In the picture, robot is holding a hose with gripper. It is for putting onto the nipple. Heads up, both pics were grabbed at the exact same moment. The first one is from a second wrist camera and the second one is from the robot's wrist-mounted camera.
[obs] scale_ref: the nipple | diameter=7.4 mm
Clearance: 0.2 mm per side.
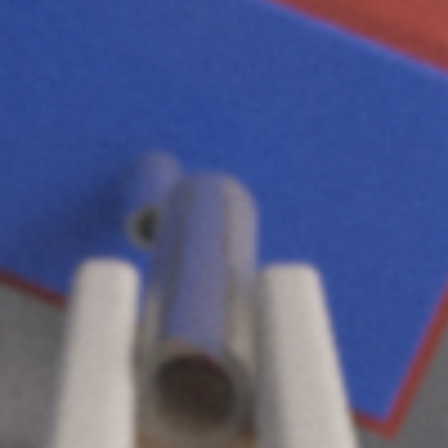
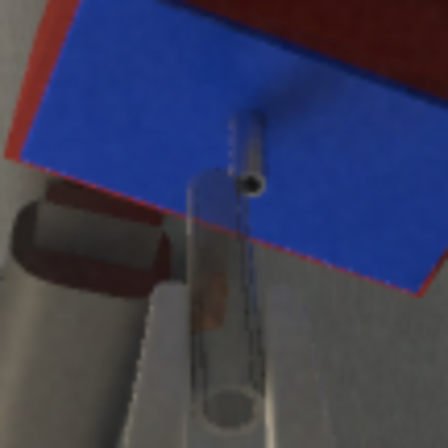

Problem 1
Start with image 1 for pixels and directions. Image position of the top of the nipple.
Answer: (151, 227)
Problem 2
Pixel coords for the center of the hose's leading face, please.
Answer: (206, 217)
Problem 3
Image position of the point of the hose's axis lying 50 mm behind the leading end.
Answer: (193, 375)
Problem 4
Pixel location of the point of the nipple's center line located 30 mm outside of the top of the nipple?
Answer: (148, 314)
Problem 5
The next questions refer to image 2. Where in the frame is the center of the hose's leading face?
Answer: (216, 192)
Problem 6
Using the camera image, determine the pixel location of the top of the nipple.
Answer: (250, 184)
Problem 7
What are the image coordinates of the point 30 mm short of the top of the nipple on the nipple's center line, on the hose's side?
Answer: (254, 291)
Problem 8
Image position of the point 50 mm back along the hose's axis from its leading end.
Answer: (228, 387)
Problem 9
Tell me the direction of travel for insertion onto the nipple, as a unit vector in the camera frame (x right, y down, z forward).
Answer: [0.02, -0.55, 0.84]
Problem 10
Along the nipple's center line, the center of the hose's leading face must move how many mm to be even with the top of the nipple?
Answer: 1 mm
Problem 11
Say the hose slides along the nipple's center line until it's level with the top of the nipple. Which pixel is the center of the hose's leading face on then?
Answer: (216, 190)
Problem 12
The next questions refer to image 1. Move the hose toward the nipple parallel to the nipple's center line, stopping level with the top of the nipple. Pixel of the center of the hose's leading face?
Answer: (206, 216)
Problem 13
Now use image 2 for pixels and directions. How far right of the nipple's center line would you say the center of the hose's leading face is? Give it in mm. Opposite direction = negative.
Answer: -6
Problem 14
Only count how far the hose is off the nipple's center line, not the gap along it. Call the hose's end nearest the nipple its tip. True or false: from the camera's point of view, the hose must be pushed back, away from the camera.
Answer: False
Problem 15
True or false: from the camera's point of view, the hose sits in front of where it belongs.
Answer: False
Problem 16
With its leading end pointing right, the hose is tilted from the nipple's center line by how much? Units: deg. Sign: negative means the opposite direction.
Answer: -2
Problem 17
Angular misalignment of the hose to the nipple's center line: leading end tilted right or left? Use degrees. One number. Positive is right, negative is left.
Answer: -2
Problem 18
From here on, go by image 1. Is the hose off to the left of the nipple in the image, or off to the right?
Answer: It's off to the right.
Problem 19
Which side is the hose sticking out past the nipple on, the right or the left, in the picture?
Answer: right
